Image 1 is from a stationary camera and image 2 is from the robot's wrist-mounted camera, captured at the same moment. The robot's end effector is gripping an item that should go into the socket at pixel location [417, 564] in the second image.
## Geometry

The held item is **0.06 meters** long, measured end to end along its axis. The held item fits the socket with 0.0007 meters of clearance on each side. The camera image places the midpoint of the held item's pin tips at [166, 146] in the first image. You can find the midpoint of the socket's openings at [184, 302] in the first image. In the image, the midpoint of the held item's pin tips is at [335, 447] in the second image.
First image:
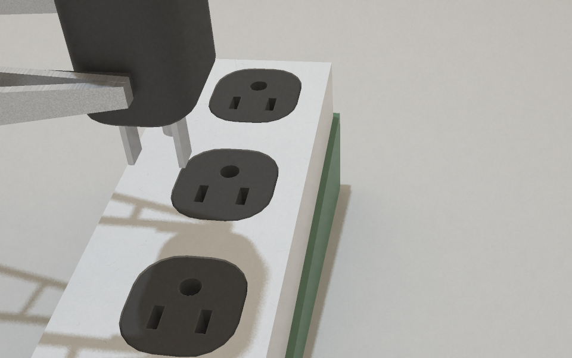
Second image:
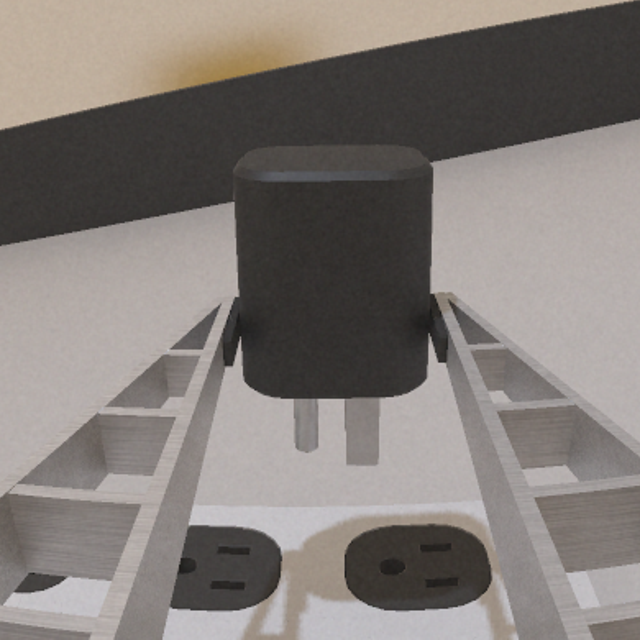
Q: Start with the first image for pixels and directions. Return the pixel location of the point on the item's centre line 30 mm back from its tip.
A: [144, 39]

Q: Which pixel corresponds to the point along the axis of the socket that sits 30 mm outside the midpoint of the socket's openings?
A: [165, 218]

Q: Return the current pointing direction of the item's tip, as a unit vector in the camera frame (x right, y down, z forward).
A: [0.07, 0.76, 0.65]

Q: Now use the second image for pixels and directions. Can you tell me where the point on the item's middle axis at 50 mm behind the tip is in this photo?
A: [333, 212]

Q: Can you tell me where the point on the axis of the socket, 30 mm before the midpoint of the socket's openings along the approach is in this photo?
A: [422, 460]

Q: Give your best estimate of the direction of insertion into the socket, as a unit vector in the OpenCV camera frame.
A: [0.02, 0.98, 0.19]

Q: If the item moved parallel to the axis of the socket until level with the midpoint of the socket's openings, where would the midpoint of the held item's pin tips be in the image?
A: [337, 578]

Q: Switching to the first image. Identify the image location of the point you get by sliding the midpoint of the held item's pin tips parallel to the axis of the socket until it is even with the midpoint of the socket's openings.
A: [188, 251]

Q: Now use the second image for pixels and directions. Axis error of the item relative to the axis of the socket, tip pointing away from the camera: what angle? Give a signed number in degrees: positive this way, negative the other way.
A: 0

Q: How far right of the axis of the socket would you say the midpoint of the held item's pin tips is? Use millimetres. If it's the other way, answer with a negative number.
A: -18.1

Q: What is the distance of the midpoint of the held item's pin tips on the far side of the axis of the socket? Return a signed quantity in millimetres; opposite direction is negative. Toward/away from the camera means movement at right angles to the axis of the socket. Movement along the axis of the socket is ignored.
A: -5.2

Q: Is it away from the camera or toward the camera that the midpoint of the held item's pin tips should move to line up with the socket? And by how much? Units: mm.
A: Away, 5.2 mm
